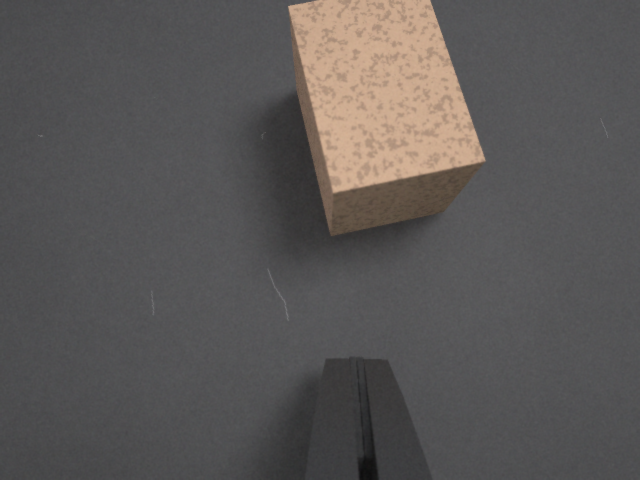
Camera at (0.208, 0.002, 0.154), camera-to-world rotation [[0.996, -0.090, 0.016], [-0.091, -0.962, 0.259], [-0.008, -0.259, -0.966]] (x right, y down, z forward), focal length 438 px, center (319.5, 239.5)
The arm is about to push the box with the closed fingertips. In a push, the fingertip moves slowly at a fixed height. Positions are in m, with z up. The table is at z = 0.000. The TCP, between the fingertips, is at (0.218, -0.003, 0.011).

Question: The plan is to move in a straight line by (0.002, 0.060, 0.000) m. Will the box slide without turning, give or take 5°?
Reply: No

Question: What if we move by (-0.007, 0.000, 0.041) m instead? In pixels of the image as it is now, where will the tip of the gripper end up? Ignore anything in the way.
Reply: (338, 379)

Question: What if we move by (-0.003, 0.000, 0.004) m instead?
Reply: (345, 372)
